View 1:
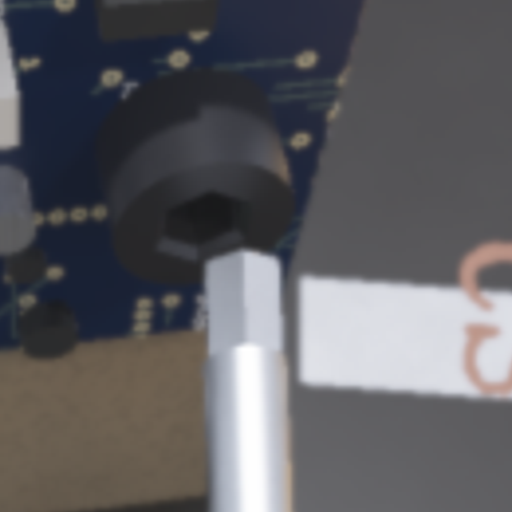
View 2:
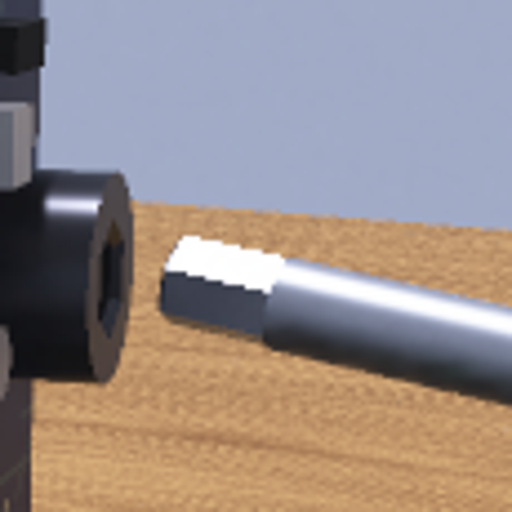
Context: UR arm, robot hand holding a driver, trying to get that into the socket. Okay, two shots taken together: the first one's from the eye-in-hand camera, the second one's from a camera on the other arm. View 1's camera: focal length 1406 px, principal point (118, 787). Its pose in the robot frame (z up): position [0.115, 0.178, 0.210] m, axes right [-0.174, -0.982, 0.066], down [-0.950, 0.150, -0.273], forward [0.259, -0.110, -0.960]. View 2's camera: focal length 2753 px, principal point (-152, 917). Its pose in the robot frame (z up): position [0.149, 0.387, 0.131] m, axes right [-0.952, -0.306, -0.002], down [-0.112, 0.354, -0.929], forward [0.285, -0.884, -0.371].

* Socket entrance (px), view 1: (203, 227)
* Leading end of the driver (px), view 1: (241, 266)
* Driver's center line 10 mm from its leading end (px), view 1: (244, 364)
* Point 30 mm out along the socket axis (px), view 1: (265, 499)
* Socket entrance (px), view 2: (111, 279)
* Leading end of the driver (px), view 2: (172, 278)
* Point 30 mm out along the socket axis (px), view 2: (458, 295)
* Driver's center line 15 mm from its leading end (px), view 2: (333, 316)
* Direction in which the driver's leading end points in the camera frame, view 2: [-0.89, -0.30, 0.35]
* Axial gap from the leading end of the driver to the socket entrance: 4.9 mm
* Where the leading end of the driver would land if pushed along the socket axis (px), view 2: (118, 276)
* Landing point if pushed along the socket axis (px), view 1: (231, 225)

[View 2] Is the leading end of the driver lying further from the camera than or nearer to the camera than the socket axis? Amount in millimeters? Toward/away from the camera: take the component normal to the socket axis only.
2.8 mm further

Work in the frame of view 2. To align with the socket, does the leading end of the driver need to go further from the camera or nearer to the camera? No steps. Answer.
Nearer

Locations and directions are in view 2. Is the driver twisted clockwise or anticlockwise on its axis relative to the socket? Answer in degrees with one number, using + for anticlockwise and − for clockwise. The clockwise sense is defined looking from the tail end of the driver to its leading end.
7

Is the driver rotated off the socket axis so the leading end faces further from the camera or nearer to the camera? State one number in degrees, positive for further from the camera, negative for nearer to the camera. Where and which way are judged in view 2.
7

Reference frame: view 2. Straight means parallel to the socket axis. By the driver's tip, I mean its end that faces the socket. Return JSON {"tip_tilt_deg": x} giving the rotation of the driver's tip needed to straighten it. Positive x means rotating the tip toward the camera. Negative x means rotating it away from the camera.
{"tip_tilt_deg": 7}
